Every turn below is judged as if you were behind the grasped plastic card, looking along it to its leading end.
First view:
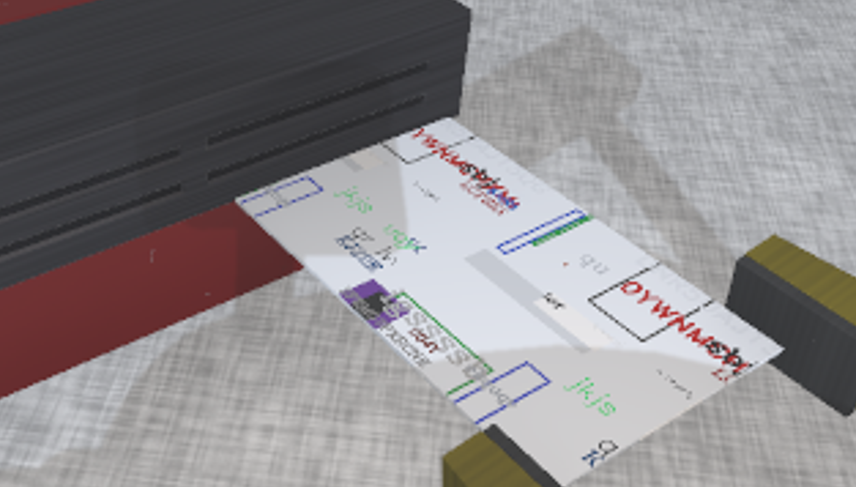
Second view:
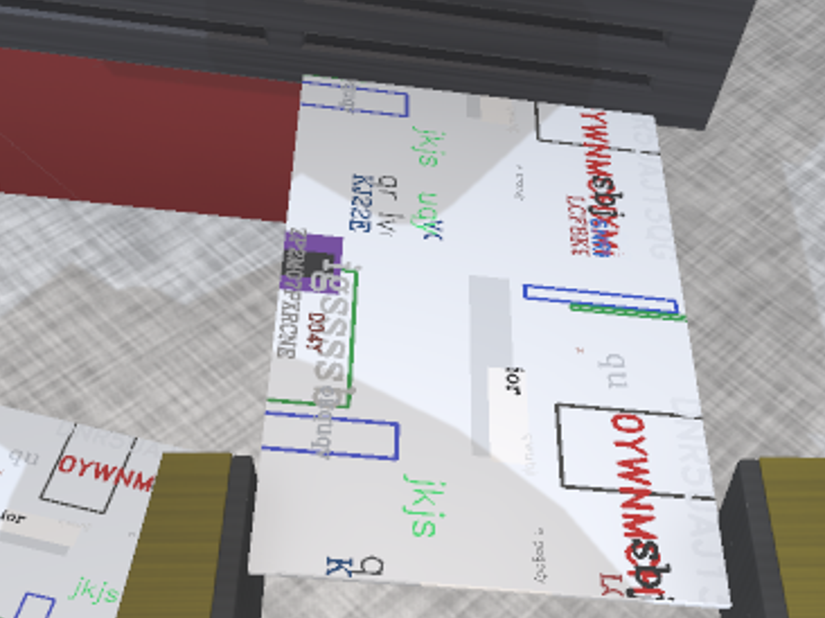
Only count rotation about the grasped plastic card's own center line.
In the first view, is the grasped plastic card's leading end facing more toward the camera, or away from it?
away

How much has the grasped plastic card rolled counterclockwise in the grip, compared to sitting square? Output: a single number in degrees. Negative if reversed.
-8

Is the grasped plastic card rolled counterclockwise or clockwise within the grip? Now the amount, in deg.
clockwise, 8°
